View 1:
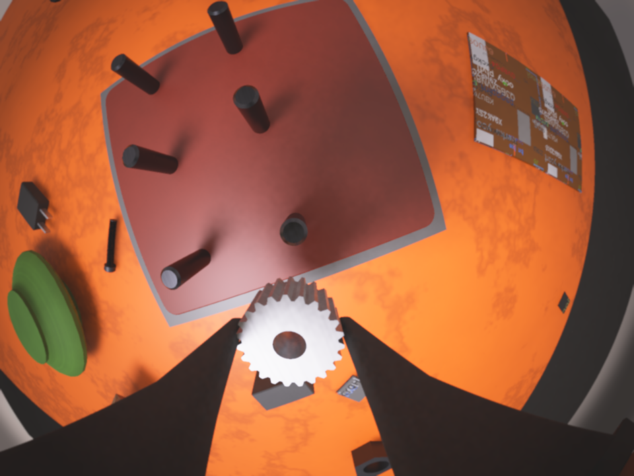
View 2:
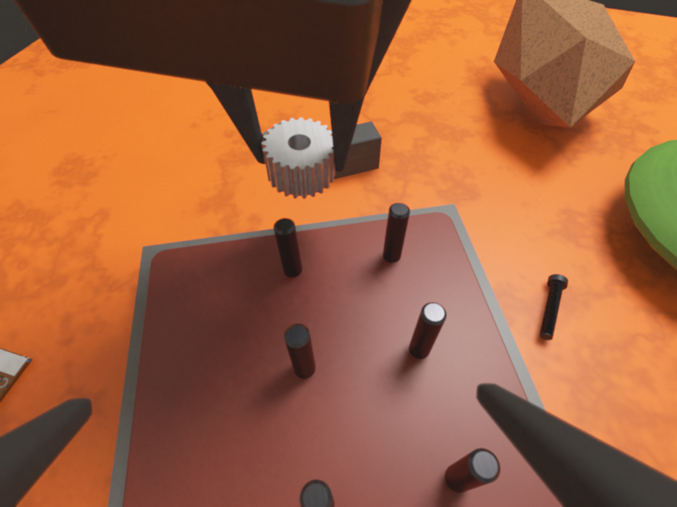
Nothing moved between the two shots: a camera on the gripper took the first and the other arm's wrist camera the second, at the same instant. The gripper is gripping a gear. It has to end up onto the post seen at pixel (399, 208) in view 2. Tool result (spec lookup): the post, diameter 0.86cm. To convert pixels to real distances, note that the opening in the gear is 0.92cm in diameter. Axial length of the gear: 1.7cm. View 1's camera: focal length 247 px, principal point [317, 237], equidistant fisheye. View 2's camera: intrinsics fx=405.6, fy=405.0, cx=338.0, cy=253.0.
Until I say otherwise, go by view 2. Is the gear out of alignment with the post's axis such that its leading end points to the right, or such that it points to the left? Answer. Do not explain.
left
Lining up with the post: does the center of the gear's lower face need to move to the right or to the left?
right
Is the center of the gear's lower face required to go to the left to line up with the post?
no
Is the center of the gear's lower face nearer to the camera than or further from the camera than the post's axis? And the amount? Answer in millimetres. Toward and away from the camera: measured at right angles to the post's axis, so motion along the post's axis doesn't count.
further, 18.9 mm
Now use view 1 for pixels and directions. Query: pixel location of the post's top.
[169, 279]
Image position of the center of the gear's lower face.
[293, 318]
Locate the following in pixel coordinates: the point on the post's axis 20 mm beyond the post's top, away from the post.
[137, 300]
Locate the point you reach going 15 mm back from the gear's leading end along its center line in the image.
[290, 341]
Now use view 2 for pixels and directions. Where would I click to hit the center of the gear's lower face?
[301, 172]
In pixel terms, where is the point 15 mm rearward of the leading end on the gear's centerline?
[299, 146]
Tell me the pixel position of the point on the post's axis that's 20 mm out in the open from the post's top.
[406, 172]
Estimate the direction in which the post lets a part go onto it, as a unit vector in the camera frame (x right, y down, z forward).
[0.01, 0.57, 0.82]
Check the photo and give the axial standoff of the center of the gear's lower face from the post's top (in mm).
1.0 mm
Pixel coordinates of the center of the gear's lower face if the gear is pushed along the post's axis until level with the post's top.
[301, 174]
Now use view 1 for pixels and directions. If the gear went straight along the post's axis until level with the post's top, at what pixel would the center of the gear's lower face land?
[293, 317]
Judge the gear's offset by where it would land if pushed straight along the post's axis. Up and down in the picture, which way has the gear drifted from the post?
Down
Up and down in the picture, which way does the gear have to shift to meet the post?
Up
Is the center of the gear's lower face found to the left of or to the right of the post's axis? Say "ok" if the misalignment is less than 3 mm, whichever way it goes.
right
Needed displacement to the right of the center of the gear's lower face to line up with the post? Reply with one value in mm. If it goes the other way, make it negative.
-43.1
